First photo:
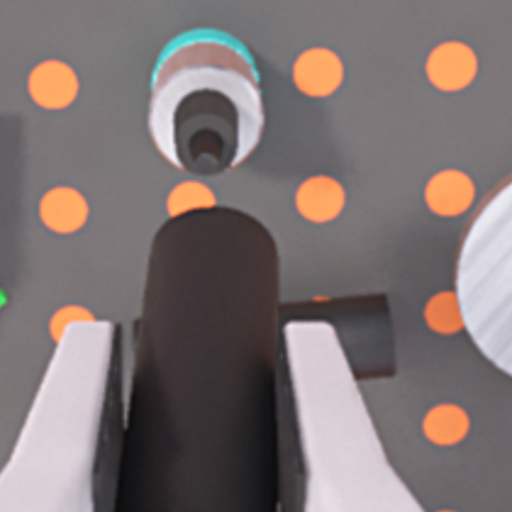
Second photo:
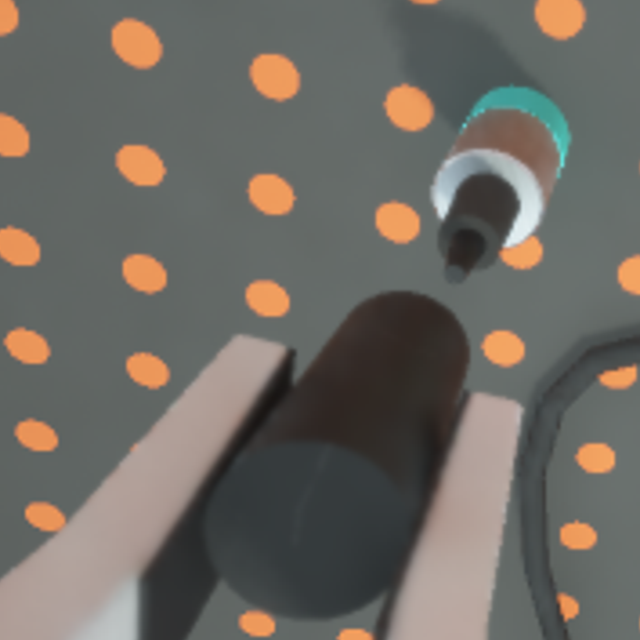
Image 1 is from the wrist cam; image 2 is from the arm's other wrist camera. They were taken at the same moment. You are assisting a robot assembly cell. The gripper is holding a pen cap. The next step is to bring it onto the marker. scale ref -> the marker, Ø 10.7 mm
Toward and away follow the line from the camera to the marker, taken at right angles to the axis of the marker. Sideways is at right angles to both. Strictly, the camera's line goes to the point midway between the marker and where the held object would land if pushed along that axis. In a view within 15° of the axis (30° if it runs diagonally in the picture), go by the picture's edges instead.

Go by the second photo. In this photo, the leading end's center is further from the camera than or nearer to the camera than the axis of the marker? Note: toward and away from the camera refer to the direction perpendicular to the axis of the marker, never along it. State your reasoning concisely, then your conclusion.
The second photo: leading end at [403, 353], marker at [454, 275]
The first photo: leading end at [214, 256], marker at [206, 164]
Let g be the gap along the axis, d the offset away from the second photo's camera, and s the offset to the right in the second photo
s ≈ -1.6 mm
In the second photo it looks 11.1 mm out along the axis: 0.54 g + 0.84 d + 0.01 s = 11.1
In the first photo it looks 11.3 mm out along the axis: 0.29 g - 0.93 d - 0.21 s = 11.3
Solving: g = 26.2 mm, d = -3.6 mm
Final answer: nearer
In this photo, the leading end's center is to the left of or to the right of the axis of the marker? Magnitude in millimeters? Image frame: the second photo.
1.6 mm left
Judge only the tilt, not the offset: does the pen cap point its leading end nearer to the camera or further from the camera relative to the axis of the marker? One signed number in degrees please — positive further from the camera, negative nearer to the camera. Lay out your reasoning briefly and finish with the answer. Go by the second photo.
If it were straight, the pen cap would be seen about 37° from end-on
It's seen about 20° from end-on
Its tail end leans 37 - 20 = 17° nearer to the camera, so its leading end points further from the camera
Final answer: 17
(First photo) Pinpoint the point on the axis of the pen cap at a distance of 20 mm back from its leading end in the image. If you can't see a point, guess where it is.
[206, 368]
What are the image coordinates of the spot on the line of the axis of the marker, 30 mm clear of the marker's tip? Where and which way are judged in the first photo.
[207, 236]
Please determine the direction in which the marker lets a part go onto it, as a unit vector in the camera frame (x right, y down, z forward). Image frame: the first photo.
[0.02, -0.31, 0.95]
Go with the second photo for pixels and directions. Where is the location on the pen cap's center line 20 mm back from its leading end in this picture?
[373, 411]
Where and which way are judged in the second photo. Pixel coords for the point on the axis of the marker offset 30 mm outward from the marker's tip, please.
[398, 396]
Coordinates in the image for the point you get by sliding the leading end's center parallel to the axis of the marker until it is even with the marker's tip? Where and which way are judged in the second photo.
[452, 250]
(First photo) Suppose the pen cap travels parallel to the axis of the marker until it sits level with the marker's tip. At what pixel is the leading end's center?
[212, 190]
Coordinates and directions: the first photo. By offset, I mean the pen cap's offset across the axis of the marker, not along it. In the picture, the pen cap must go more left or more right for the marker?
More left
